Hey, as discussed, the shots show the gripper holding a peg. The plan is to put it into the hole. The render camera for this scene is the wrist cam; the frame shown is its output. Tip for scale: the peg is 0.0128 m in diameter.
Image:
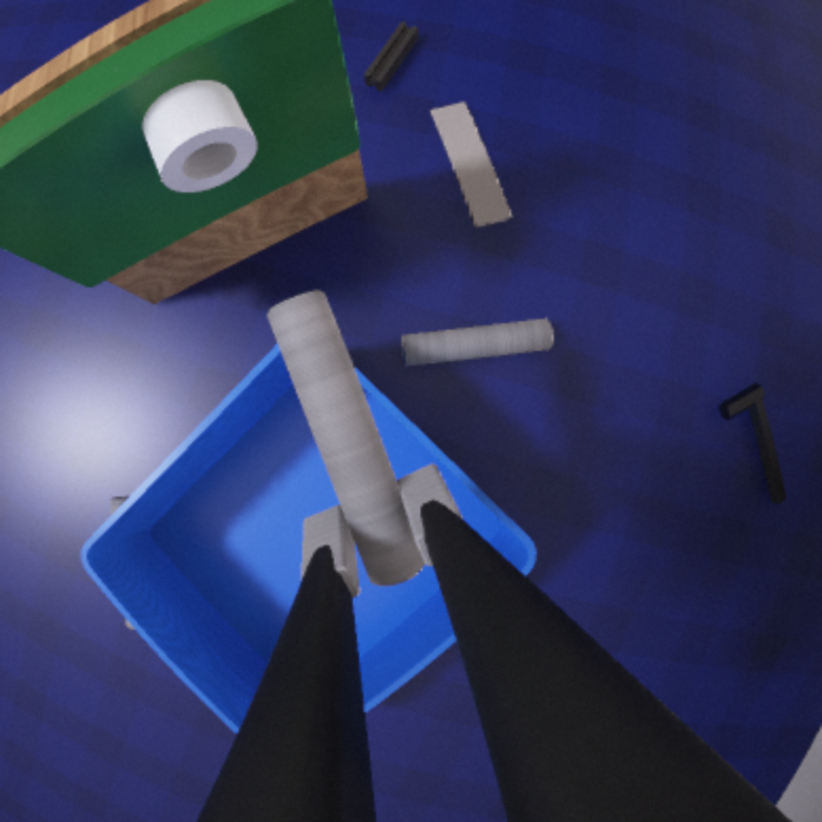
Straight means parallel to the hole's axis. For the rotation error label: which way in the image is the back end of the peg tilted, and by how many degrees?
Left, 3°
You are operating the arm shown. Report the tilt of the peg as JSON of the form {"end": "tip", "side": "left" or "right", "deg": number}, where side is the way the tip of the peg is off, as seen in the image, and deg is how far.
{"end": "tip", "side": "right", "deg": 3}
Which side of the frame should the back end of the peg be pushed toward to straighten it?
Right
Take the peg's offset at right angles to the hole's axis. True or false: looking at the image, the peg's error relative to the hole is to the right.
True
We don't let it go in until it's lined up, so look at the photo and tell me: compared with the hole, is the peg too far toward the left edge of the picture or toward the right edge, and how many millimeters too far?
Toward the right edge, 4 mm
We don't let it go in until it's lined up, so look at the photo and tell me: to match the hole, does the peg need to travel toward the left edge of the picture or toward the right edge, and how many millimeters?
Toward the left edge, 4 mm
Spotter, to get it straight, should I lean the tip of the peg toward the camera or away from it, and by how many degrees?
Away from the camera, 9°
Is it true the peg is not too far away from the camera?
No
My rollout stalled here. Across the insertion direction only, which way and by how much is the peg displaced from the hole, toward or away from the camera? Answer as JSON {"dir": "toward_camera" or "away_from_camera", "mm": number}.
{"dir": "away_from_camera", "mm": 3}
